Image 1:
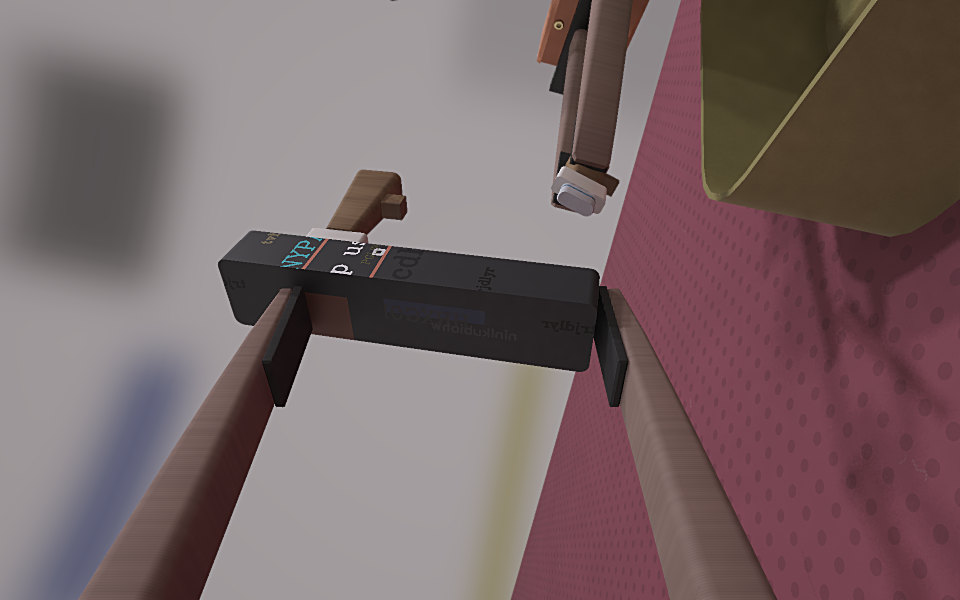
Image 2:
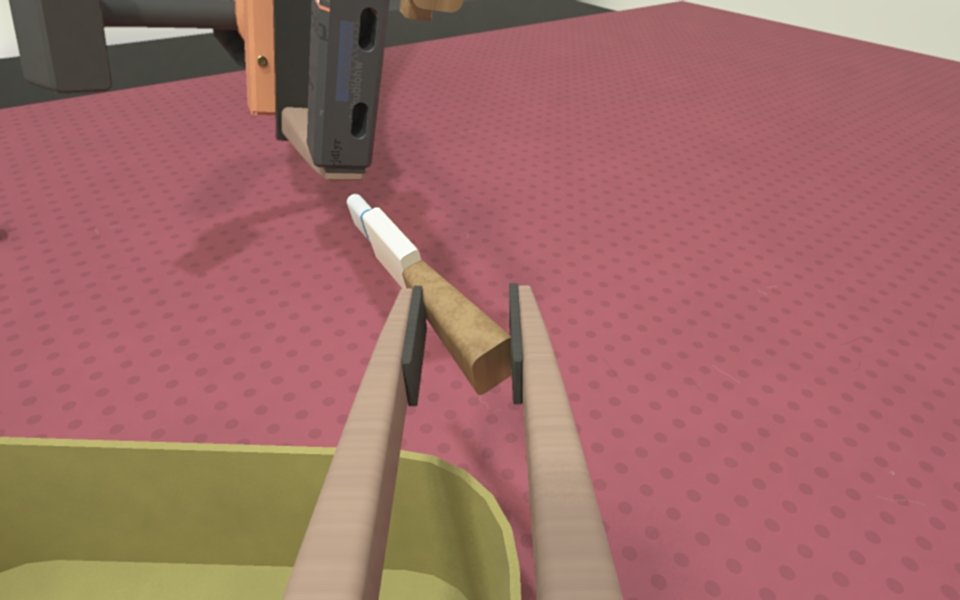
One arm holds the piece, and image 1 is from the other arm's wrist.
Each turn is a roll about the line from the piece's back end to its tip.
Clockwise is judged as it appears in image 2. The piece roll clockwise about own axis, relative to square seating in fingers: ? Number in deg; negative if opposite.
-4
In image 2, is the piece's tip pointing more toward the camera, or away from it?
Away
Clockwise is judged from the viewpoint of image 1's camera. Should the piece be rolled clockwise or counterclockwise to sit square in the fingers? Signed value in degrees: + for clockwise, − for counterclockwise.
-4
